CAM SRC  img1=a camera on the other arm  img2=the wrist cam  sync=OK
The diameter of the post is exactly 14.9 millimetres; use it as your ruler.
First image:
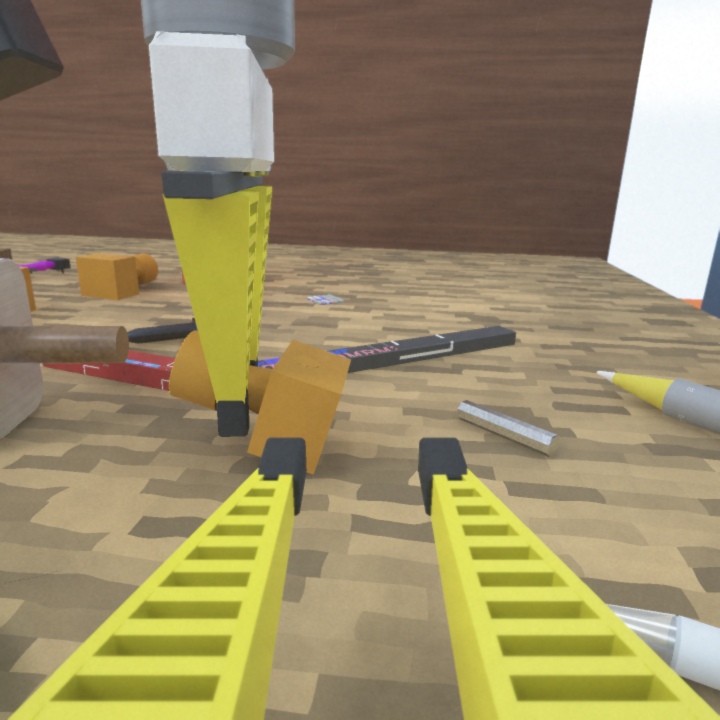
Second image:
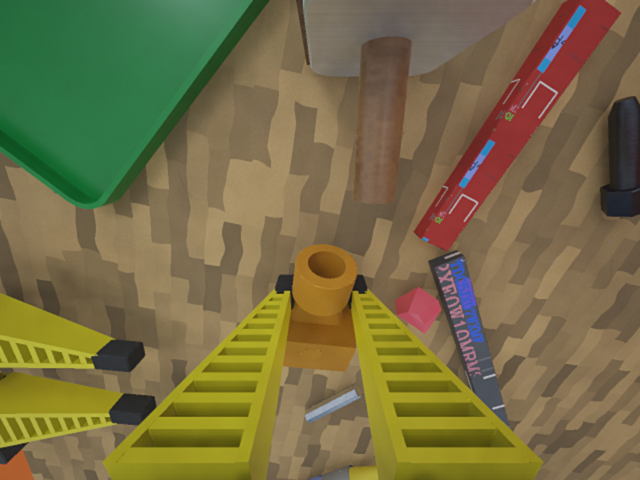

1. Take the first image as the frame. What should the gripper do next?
Swing the grasped part's back end 19° up in the image and 3° away from the camera, pivoting on its leading end. Shift the grasped part 7.2 mm up in the image and 15.1 mm away from the camera. Then push it straight on.
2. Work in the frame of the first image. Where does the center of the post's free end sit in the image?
(122, 344)
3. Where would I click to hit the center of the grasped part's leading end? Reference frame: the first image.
(183, 363)
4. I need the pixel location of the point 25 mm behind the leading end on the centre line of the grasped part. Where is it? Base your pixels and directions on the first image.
(247, 384)
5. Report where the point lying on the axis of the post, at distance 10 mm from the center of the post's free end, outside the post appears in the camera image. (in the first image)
(148, 344)
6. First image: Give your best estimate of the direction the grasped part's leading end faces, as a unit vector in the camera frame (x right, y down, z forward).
[-0.95, -0.32, -0.04]
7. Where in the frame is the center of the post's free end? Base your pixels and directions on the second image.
(373, 199)
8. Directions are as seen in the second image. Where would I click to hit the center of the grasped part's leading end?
(327, 264)
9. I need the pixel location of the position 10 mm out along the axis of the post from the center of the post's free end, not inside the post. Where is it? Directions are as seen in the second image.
(371, 225)
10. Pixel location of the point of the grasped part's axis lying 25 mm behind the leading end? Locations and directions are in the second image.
(318, 301)
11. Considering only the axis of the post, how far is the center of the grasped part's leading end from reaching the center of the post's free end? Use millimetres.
27.5 mm
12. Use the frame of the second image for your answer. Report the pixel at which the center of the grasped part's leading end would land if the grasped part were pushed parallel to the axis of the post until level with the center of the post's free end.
(327, 198)
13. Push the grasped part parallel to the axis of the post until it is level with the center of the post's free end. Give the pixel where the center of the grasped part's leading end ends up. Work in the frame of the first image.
(108, 363)
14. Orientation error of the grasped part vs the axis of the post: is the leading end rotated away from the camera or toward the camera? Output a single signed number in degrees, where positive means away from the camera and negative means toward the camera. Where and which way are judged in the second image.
-16
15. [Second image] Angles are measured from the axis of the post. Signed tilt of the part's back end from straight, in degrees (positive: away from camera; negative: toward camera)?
+16°
